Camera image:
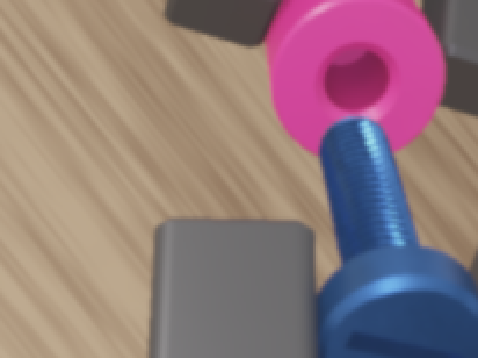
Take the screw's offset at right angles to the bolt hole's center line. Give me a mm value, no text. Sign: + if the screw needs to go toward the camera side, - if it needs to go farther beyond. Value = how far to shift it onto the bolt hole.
-1.5

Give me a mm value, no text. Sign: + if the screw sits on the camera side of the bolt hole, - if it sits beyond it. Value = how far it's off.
1.5

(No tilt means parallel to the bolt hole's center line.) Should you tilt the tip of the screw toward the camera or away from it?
away

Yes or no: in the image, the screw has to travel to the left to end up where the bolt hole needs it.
No
